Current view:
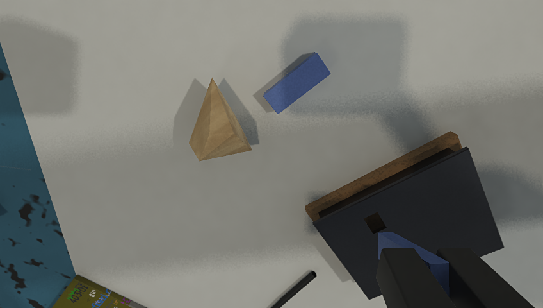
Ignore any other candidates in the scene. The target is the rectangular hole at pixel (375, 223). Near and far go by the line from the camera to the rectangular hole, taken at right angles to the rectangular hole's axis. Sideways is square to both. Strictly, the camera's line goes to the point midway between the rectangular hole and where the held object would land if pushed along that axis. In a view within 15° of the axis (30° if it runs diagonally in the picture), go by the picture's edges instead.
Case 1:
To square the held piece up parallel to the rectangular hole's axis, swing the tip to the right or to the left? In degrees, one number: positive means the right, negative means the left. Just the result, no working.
18

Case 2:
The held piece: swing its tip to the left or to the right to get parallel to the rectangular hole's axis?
right

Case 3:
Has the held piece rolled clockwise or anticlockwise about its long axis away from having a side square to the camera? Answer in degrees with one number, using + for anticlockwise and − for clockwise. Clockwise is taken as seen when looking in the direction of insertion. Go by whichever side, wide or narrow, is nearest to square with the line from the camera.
34

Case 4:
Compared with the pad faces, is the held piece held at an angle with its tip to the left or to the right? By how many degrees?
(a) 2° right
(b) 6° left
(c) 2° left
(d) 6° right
b

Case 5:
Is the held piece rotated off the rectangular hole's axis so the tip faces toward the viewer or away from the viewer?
away

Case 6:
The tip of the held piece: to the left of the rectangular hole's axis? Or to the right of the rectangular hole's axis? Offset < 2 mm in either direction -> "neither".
neither

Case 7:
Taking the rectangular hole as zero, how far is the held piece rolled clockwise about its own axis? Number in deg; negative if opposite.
34

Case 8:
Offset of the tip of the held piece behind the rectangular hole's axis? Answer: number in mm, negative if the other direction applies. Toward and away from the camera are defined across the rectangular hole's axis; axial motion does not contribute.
-12
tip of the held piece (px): (385, 245)
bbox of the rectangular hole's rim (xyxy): [363, 212, 386, 234]
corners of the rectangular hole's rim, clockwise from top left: (363, 218), (377, 212), (386, 227), (373, 234)
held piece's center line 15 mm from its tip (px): (411, 262)
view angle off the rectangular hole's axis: 45°
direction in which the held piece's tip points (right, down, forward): [-0.11, -0.01, 0.99]
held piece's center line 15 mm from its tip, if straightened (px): (403, 280)
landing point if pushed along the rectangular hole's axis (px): (364, 206)
